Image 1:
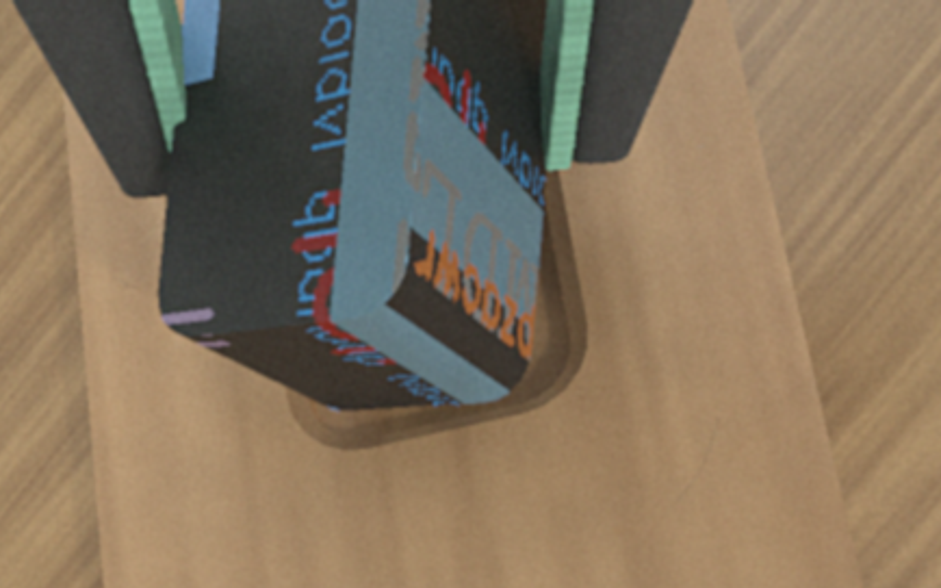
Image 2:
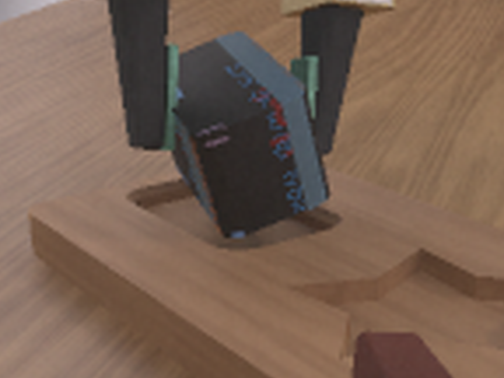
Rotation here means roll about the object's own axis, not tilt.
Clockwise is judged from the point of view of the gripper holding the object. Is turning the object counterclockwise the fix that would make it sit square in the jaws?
yes
